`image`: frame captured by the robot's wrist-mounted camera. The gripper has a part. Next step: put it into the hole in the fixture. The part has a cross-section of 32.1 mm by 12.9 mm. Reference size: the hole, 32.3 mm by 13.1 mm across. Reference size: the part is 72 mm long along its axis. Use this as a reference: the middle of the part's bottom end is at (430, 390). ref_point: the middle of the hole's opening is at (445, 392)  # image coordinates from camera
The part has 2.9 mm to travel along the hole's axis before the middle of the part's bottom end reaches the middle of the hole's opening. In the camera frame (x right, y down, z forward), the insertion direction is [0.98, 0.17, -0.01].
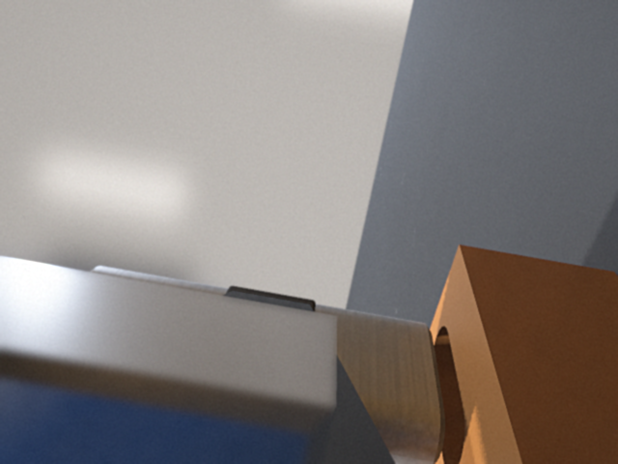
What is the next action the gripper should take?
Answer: It's lined up and straight, so guide it straight in.
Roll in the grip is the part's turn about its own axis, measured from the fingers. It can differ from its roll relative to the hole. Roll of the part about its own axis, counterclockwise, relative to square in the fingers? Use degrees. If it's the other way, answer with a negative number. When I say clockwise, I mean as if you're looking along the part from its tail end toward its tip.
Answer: -15
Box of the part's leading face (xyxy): [419, 330, 444, 462]
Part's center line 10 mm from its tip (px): (379, 381)
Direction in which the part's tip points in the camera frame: [0.98, 0.17, -0.01]
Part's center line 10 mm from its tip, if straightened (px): (379, 381)
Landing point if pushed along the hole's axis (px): (445, 392)
